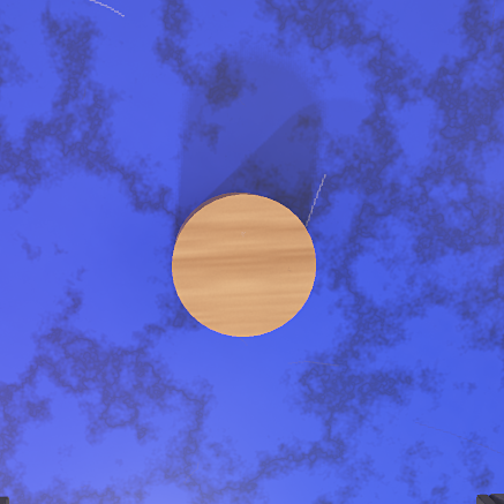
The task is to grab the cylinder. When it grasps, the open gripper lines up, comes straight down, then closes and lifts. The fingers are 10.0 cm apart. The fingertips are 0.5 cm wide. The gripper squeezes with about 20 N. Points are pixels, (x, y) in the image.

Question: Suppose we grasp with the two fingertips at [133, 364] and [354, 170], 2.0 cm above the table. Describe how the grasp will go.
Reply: It's held firmly, and lifts cleanly.
